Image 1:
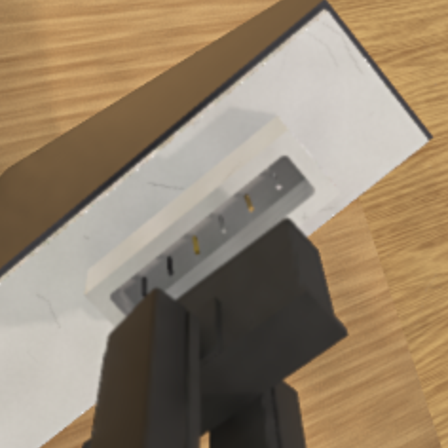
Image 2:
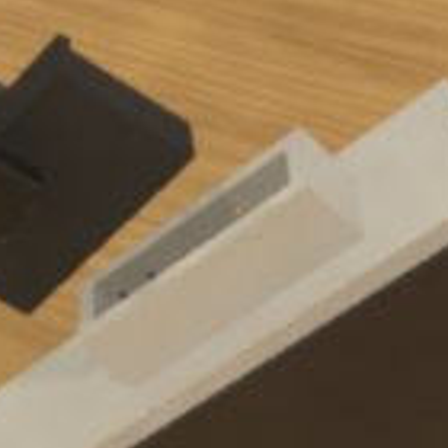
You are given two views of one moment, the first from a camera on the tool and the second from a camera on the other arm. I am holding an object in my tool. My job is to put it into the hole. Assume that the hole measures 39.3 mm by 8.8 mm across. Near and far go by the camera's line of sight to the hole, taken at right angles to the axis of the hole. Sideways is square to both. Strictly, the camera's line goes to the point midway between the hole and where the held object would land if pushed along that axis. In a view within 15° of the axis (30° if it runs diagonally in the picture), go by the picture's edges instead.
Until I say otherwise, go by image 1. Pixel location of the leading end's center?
(208,304)
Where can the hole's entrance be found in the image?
(211,244)
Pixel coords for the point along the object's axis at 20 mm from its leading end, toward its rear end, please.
(210,375)
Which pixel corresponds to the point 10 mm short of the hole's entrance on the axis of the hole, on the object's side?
(215,264)
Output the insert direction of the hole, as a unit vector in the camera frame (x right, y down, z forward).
[-0.04, -0.28, 0.96]
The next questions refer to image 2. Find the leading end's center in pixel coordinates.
(107,223)
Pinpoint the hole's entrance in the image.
(186,237)
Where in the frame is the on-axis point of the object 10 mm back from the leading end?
(54,192)
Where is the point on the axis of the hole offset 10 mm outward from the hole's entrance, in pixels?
(141,199)
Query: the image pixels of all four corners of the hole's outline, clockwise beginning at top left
(92,285), (286,148), (290,183), (91,322)
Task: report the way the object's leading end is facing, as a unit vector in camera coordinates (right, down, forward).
[0.82, 0.45, 0.36]
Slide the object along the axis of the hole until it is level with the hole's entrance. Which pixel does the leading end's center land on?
(163,269)
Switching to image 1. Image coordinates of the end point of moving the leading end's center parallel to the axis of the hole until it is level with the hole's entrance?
(204,277)
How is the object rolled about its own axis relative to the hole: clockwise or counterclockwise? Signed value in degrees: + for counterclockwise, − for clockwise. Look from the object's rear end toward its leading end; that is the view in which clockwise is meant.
1
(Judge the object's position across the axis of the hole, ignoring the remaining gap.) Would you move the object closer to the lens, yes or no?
Yes
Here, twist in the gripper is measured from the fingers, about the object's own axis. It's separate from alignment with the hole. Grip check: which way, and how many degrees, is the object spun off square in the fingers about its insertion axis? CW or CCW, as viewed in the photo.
CW 9°
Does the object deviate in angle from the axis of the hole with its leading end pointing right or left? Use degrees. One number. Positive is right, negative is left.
4
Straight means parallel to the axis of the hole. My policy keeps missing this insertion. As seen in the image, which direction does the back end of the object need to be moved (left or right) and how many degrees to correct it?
Right, 4 degrees
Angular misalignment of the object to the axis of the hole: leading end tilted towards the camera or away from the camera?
Towards
